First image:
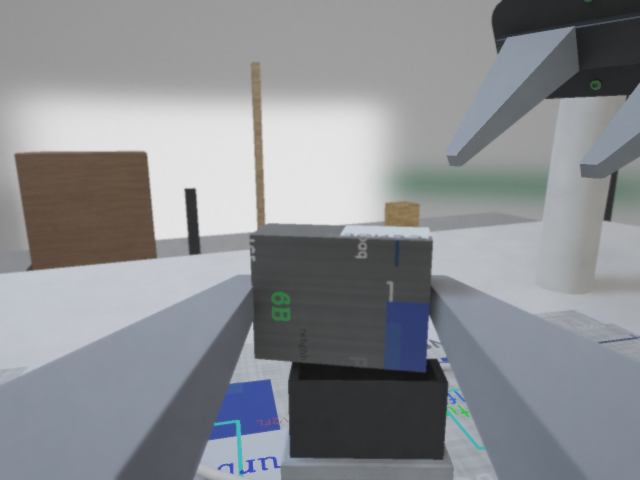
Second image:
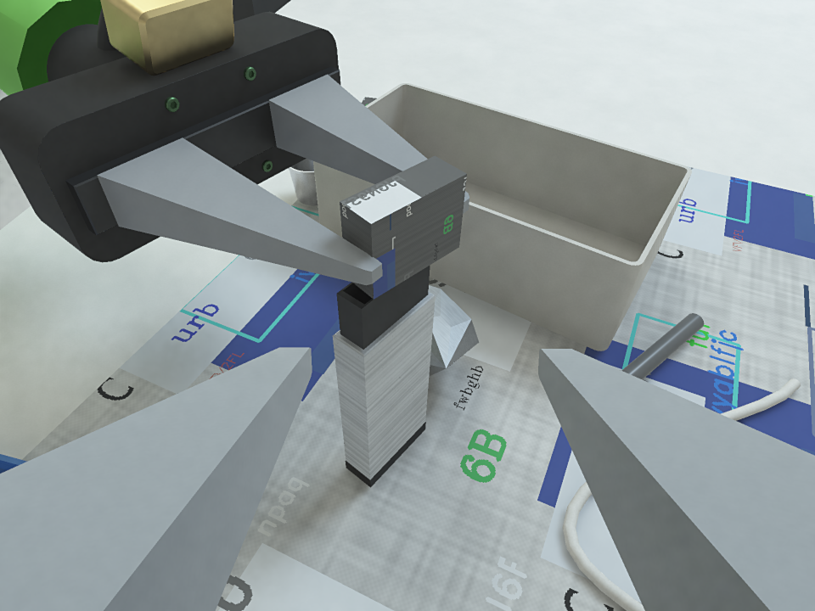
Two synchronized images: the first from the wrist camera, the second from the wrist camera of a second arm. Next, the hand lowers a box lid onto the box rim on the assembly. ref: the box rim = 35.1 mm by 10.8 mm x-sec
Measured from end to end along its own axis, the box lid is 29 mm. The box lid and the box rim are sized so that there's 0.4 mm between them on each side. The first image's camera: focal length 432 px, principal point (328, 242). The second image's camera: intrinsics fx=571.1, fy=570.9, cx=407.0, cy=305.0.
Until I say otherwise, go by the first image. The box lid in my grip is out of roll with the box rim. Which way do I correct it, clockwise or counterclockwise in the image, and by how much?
Counterclockwise, by 8°.
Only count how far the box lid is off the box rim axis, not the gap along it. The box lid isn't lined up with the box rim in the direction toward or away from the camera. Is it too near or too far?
Too far
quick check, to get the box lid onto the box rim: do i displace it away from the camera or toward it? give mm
toward the camera, 3 mm
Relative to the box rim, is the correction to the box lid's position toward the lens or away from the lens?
Toward the lens
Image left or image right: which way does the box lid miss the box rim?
Image left
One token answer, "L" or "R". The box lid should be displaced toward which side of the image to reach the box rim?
R
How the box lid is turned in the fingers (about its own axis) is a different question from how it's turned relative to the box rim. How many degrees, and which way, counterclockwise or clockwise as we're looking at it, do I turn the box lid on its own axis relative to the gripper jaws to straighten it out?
8 degrees counterclockwise
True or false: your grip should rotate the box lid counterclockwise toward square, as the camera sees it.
True
